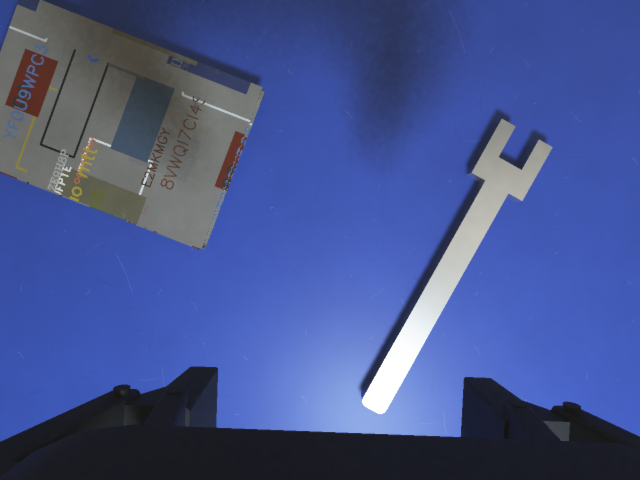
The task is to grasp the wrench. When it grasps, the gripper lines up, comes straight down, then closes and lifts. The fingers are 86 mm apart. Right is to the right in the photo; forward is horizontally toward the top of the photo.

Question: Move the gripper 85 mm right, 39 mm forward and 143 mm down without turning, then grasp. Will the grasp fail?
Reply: No.

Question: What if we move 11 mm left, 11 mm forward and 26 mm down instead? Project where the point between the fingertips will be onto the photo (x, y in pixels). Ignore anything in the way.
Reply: (310, 350)

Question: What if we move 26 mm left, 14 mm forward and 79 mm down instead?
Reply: (283, 315)

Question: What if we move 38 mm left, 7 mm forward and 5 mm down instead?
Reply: (234, 379)

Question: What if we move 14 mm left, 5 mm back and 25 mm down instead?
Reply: (301, 390)
